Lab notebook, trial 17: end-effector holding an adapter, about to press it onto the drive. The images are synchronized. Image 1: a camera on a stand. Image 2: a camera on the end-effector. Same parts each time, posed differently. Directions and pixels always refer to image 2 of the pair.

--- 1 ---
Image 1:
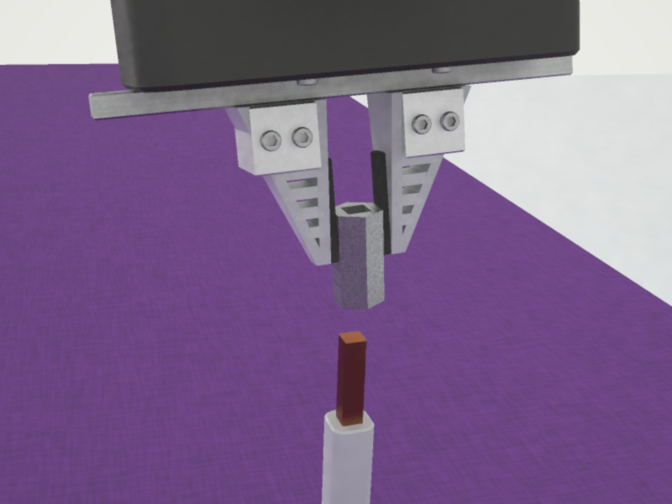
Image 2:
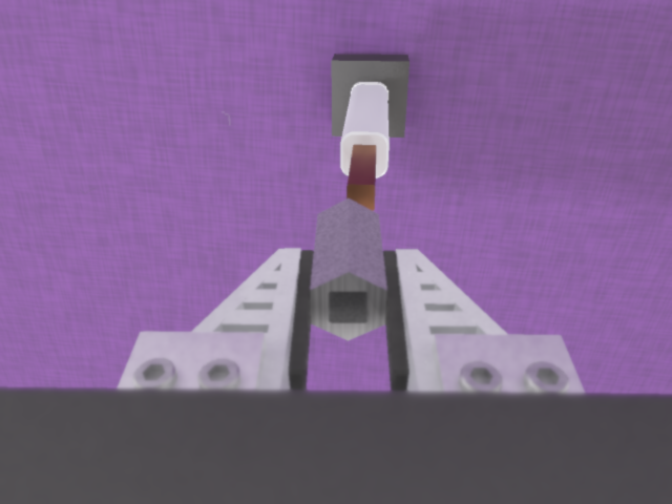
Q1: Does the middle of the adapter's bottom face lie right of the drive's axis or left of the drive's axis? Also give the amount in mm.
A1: 2.1 mm left
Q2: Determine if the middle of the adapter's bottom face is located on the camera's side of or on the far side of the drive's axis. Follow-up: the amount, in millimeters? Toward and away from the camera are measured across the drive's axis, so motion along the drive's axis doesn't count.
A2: 2.8 mm to the far side
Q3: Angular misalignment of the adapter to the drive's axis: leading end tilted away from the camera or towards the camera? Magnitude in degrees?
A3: 1.4 deg towards
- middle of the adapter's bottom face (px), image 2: (348, 228)
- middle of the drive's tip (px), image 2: (360, 197)
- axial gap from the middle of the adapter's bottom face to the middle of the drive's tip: 9.9 mm

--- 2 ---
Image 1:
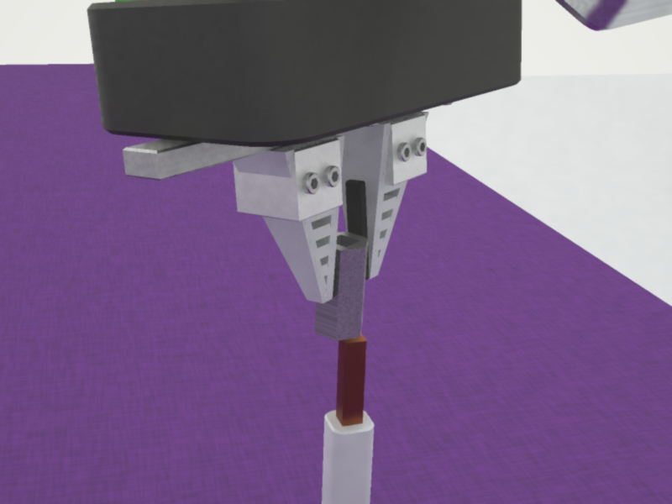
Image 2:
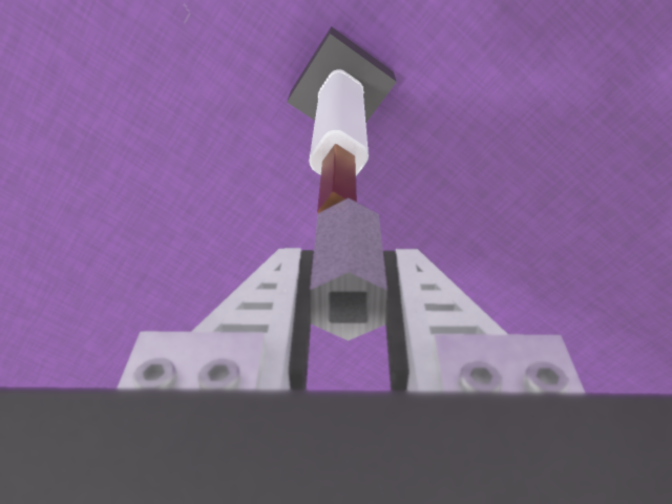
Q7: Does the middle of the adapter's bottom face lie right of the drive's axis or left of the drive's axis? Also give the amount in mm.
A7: 2.4 mm right
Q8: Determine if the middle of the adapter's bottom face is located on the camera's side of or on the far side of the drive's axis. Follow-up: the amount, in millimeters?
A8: 3.2 mm to the far side
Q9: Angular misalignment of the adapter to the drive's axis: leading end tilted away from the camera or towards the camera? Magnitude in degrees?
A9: 1.1 deg away
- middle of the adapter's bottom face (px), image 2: (348, 228)
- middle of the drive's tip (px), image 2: (336, 210)
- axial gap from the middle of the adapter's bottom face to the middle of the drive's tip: 2.2 mm

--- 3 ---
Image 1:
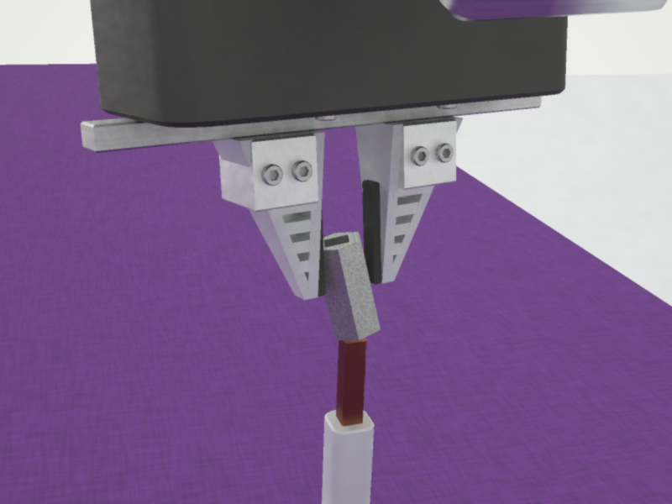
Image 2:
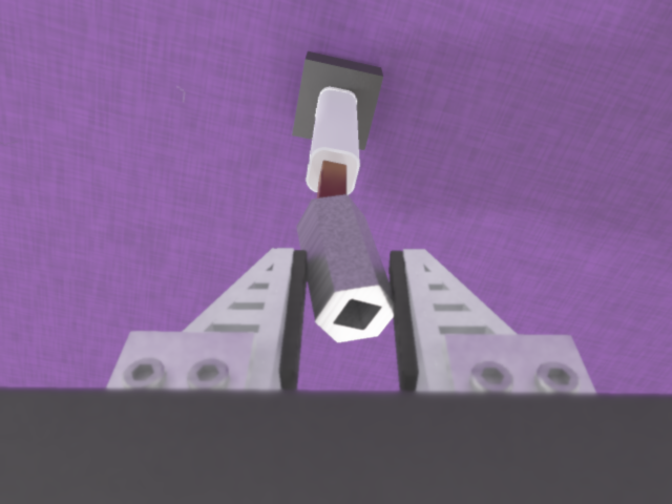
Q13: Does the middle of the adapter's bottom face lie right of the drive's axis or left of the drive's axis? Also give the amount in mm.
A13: 0.2 mm right
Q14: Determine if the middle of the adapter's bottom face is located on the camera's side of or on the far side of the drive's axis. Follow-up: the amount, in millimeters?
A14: 2.5 mm to the camera's side
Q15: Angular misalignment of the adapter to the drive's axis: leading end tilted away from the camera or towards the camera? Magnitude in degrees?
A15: 8.2 deg towards
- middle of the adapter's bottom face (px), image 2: (330, 220)
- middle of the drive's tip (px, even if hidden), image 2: (329, 223)
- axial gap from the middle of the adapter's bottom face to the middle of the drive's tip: 3.3 mm

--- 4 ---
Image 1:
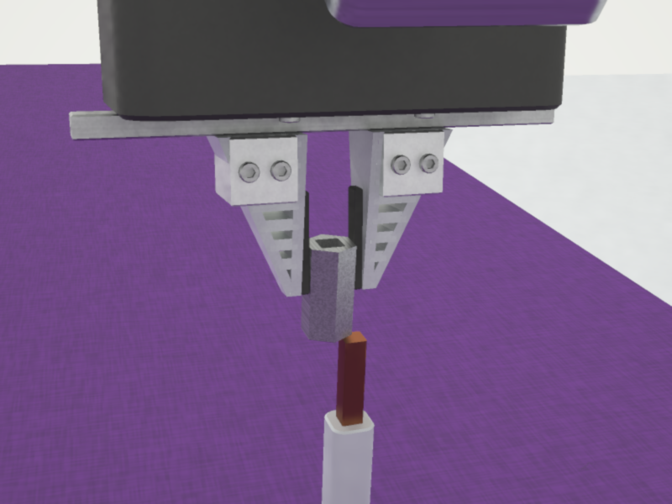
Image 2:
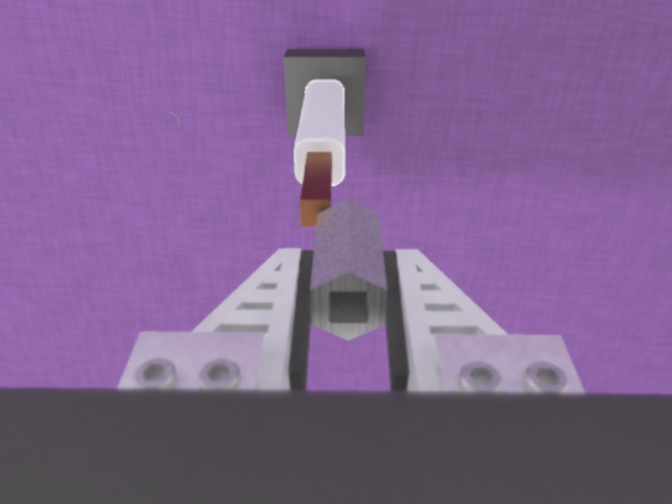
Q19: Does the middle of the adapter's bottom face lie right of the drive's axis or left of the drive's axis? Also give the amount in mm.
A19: 6.9 mm right
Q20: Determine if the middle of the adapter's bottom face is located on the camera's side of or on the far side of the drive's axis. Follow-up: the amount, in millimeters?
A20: 2.9 mm to the far side
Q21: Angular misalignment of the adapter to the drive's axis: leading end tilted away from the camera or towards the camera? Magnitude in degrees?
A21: 0.0 deg
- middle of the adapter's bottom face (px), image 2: (348, 228)
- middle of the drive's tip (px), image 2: (315, 213)
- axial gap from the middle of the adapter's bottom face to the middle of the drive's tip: 1.0 mm

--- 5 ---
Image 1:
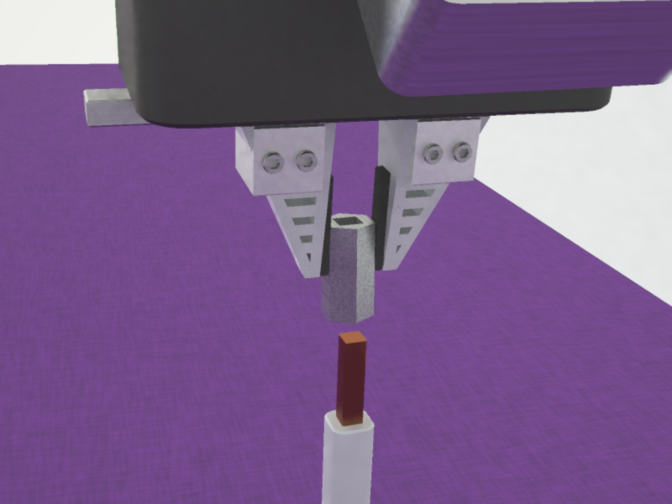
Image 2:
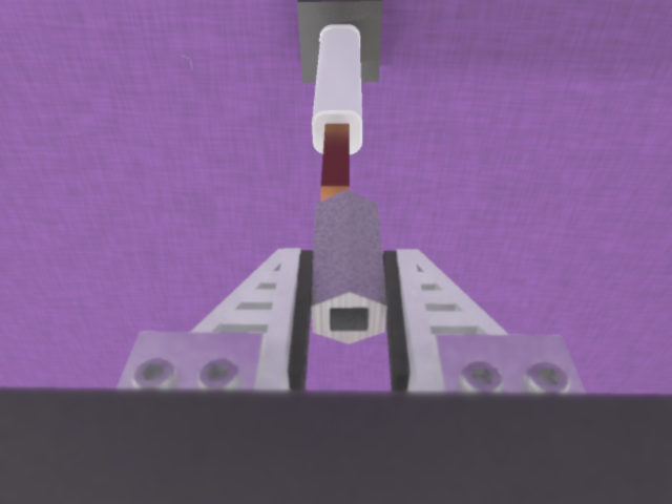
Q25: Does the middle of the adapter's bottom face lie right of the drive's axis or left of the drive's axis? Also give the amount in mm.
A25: 2.5 mm right
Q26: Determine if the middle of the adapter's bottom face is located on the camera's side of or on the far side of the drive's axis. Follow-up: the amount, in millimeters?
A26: 1.7 mm to the camera's side
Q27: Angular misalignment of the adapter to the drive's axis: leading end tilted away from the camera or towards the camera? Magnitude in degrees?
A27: 1.9 deg towards
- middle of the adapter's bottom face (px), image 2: (346, 216)
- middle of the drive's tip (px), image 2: (335, 197)
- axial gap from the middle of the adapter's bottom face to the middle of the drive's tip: 8.3 mm
